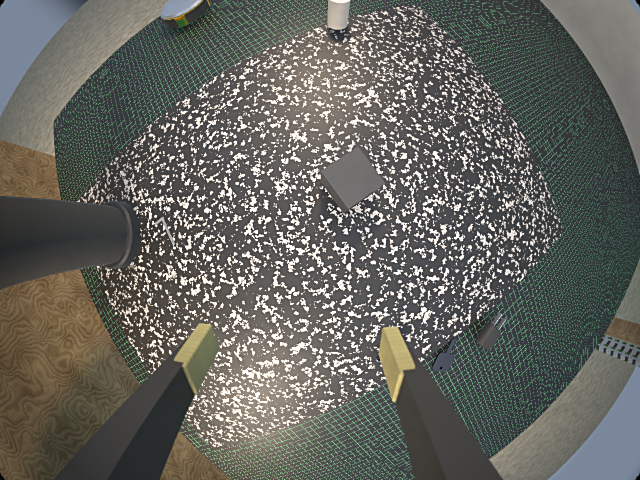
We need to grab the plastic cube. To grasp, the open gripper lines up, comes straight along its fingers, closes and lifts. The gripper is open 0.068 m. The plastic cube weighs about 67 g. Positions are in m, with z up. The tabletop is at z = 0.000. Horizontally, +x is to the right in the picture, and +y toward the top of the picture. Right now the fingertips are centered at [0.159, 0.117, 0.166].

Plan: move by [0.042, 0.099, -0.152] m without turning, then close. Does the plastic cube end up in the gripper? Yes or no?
Yes

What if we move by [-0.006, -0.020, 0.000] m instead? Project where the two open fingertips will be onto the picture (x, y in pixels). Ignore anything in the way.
[209, 376] and [362, 383]

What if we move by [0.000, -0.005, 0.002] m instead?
[215, 350] and [380, 354]

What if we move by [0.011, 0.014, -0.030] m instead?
[255, 292] and [388, 291]

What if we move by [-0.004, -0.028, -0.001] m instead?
[217, 389] and [366, 395]
